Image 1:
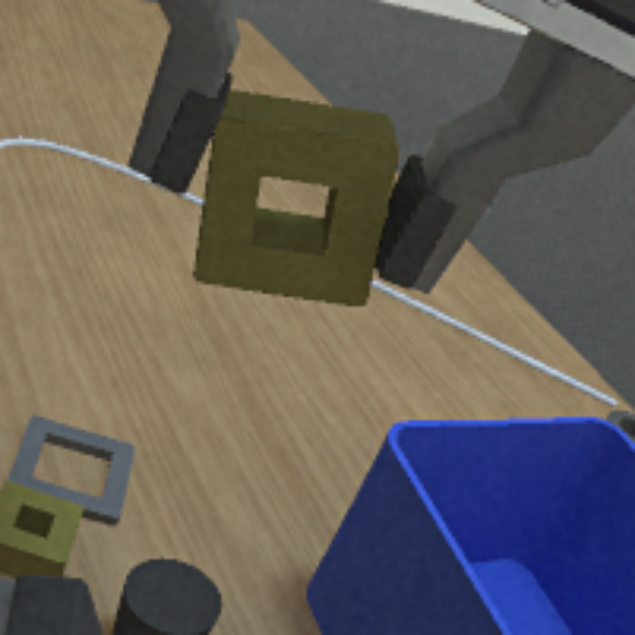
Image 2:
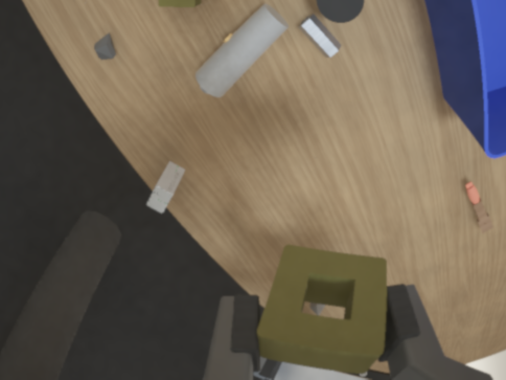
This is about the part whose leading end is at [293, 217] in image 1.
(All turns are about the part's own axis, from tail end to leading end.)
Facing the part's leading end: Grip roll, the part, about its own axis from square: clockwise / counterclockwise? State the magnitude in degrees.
15° counterclockwise
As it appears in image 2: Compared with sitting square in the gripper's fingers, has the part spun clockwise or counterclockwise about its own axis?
Clockwise
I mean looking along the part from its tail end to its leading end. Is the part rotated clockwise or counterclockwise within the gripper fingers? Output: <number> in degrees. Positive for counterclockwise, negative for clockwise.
-15
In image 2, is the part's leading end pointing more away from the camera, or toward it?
Away
